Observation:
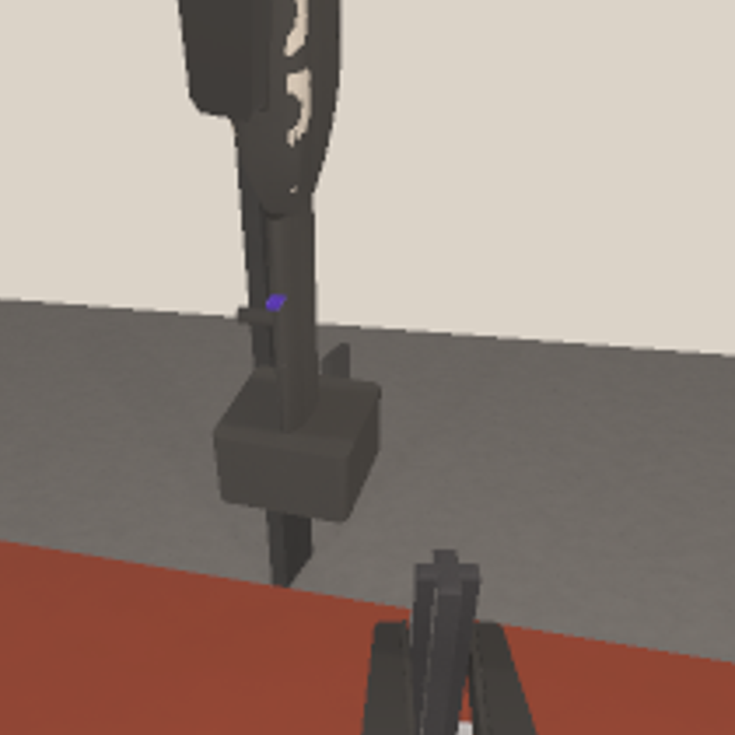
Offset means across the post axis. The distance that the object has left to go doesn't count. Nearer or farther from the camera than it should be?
farther

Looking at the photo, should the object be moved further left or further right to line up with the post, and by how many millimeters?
Further right, 23.8 mm

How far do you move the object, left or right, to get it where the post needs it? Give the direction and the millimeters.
23.8 mm right

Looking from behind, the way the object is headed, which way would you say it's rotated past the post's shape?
Clockwise.
